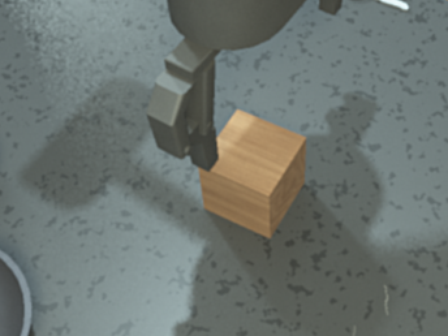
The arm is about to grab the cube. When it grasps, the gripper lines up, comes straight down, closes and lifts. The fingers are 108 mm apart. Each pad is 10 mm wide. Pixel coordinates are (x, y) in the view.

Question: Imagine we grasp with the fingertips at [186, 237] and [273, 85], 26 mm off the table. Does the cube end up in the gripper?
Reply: Yes
